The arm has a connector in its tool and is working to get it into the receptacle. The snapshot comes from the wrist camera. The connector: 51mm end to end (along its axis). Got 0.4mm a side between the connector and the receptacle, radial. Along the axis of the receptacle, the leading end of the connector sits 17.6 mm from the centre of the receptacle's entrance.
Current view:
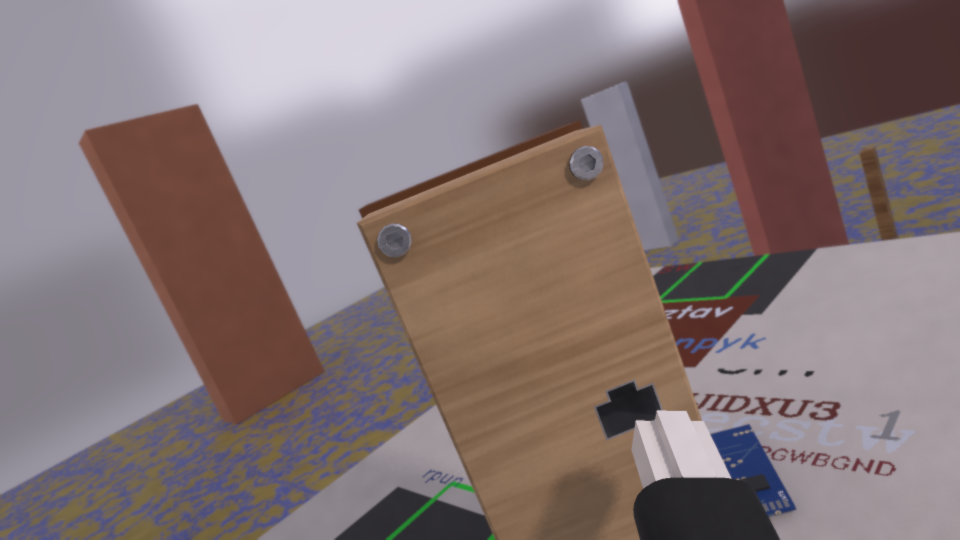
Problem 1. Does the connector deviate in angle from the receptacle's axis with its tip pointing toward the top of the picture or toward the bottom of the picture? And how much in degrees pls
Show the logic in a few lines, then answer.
Tip at (666, 434)
20 mm back along its center line: (704, 531)
If it were straight, that would be at (720, 497)
The difference has a component of 36.4 px toward the bottom of the picture
At about 6.4 px/mm, that's 36.4 / 6.4 = 5.7 mm
Its back end leans asin(5.7 / 20) = 17° that way, so its tip points toward the top of the picture
Final answer: 17° up
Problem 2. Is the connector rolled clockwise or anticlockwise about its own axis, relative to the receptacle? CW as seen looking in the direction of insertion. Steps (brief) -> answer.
Across its tip, its midline runs from (633, 434) to (699, 434)
Matched to the receptacle, that would run from (634, 443) to (699, 425)
So it's rolled about 21° clockwise
Final answer: clockwise
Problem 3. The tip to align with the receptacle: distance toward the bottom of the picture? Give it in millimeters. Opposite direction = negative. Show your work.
Tip at (666, 434), receptacle at (629, 411)
Gap along the axis ≈ 17.6 mm
Pushed straight in, it lands at (633, 396)
Its miss has a component of 15.6 px toward the top of the picture
Scale that way ≈ 4.64 px/mm
Offset = 15.6 / 4.64 = 3.4 mm
Final answer: 3.4
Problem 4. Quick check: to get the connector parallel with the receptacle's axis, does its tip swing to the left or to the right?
left
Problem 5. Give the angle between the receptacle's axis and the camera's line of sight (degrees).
30
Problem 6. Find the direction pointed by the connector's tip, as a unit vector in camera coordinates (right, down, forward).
[0.01, -0.45, 0.89]
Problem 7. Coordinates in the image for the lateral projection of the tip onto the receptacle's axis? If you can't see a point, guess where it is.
(662, 452)
